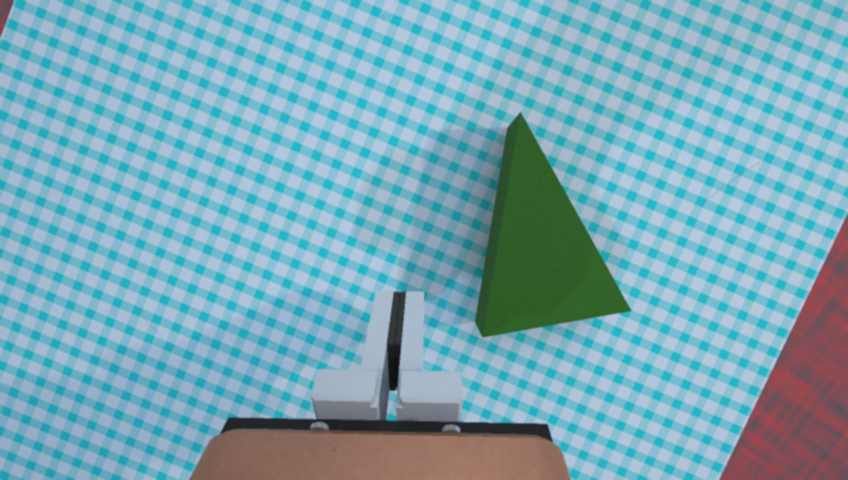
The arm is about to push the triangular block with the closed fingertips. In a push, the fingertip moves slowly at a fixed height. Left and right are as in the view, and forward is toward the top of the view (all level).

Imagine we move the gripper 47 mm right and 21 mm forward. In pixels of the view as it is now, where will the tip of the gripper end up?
(519, 263)

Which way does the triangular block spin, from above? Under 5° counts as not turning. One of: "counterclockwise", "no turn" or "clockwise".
counterclockwise
